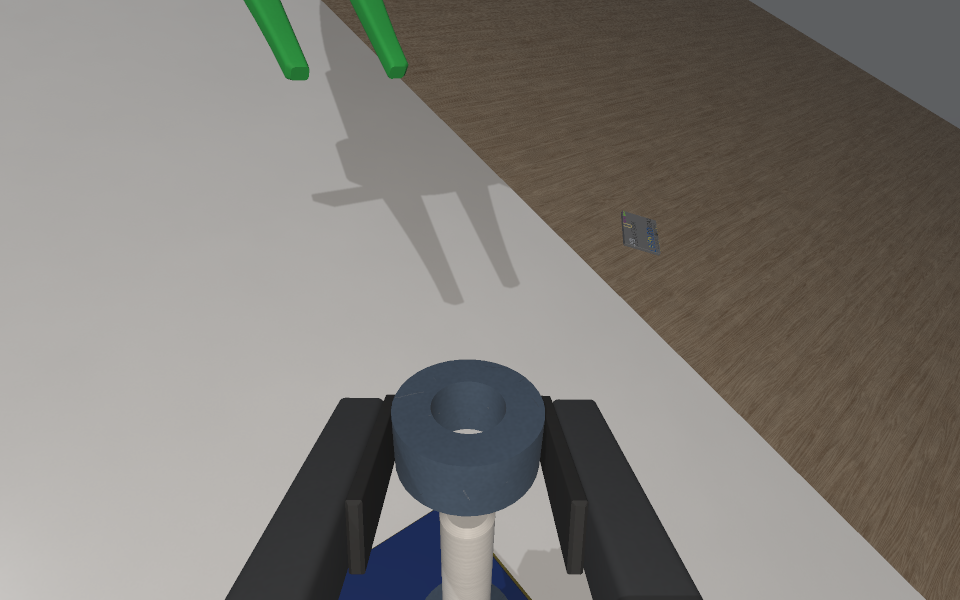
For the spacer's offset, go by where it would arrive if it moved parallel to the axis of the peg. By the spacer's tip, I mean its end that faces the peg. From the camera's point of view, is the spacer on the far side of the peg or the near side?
The near side

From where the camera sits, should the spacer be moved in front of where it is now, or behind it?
behind

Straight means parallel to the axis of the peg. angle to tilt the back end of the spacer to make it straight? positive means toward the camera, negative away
+2°

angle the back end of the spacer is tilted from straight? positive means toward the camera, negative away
-2°

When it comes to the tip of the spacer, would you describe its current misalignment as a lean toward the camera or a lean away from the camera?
Toward
